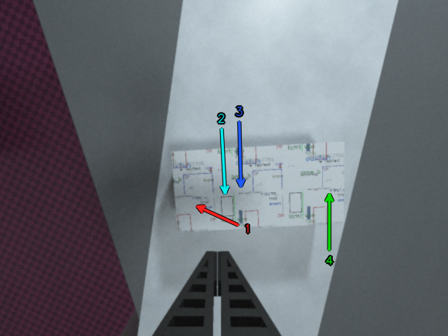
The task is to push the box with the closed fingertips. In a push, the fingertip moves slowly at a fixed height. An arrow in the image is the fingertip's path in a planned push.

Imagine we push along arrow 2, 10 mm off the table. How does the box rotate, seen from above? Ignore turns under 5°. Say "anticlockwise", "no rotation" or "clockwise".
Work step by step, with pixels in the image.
The push goes from (221, 129) to (225, 192).
In the image, it goes mostly down.
The center of mass is at (254, 184).
The push's line passes left of the center of mass.
Pushing down, left of the center of mass, turns it counterclockwise.
Answer: anticlockwise
